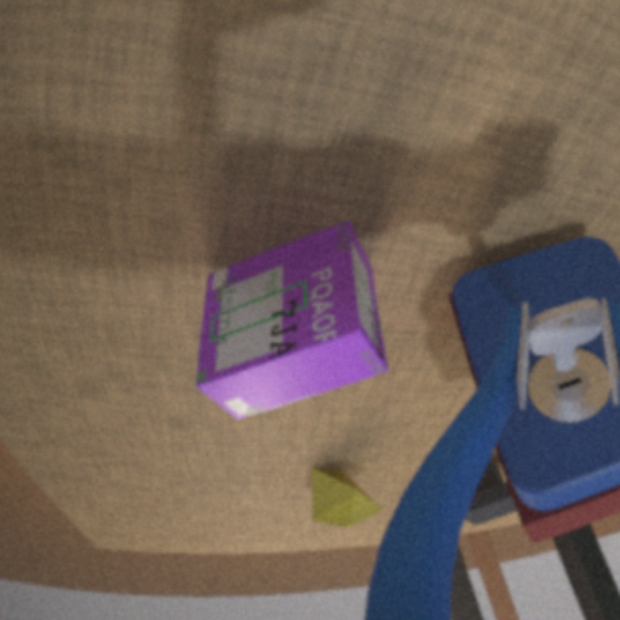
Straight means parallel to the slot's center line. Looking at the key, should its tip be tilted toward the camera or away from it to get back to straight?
toward
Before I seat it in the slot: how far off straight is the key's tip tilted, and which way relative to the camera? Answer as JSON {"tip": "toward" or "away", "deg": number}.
{"tip": "away", "deg": 6}
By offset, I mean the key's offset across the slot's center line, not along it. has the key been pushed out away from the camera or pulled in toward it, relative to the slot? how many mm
pushed out away from the camera, 1.9 mm
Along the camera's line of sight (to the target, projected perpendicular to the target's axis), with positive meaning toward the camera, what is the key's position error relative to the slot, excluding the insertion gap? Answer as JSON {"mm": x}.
{"mm": -1.9}
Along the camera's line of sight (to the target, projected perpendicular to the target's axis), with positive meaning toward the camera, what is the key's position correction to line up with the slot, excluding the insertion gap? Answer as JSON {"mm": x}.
{"mm": 1.9}
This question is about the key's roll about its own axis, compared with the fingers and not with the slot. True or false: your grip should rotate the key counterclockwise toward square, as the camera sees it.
False
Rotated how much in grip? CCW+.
+17°
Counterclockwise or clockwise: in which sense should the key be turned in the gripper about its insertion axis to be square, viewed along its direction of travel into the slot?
Clockwise
